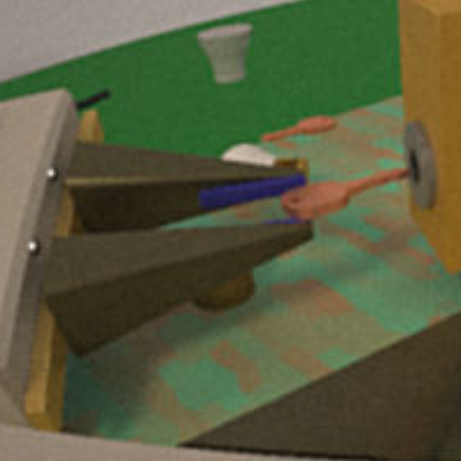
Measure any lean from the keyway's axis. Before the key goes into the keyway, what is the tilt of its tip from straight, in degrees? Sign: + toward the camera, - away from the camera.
-12.4°

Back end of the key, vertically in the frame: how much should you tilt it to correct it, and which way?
6.0°, up

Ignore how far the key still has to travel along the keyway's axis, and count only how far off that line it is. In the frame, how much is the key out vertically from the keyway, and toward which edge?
1.5 mm, toward the bottom edge
